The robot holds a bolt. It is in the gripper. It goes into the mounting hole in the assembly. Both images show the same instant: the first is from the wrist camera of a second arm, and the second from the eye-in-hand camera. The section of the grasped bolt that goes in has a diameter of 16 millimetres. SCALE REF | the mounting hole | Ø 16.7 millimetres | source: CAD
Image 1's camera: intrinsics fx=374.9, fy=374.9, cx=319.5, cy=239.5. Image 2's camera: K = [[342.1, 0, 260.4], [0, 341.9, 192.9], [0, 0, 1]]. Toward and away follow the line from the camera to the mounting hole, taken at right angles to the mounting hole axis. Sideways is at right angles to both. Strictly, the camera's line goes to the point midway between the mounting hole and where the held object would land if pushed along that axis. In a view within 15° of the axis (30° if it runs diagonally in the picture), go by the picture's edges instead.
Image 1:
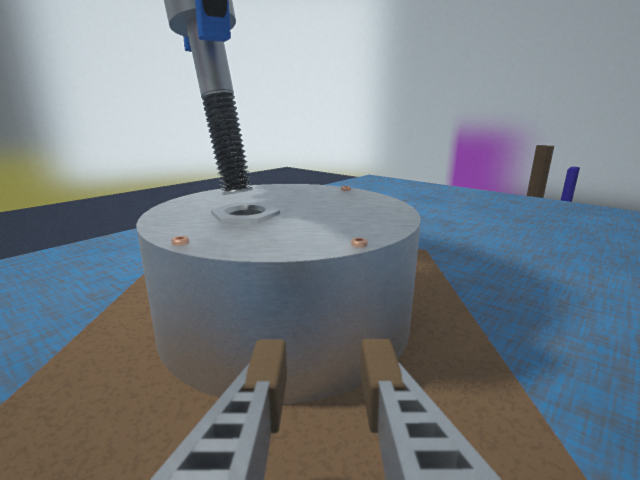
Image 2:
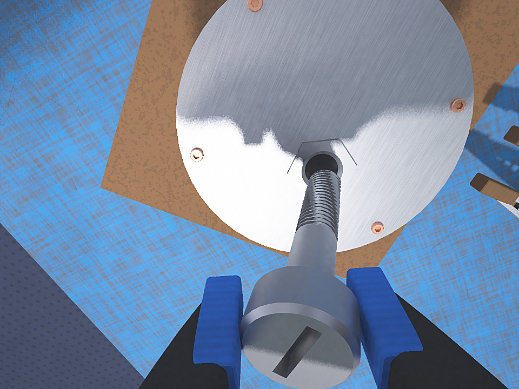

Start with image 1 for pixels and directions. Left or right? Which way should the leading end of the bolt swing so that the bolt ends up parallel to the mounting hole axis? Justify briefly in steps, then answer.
Leading end at [237, 192]
50 mm back along its center line: [216, 88]
If it were straight, that would be at [229, 82]
The difference has a component of 14.5 px left
At about 2.23 px/mm, that's 14.5 / 2.23 = 6.5 mm
Its rear end leans asin(6.5 / 50) = 7° that way, so its leading end points right
Answer: Left
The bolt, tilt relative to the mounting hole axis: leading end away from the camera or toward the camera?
Toward
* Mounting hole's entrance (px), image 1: [245, 210]
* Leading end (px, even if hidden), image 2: [324, 184]
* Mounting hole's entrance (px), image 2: [322, 171]
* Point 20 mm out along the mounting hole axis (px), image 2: [330, 186]
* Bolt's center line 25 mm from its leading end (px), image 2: [320, 211]
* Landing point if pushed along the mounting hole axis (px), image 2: [321, 177]
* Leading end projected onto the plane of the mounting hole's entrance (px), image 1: [238, 210]
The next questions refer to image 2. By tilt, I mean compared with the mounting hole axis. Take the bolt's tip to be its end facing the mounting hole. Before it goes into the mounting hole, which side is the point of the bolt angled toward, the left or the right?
It's angled toward the right.
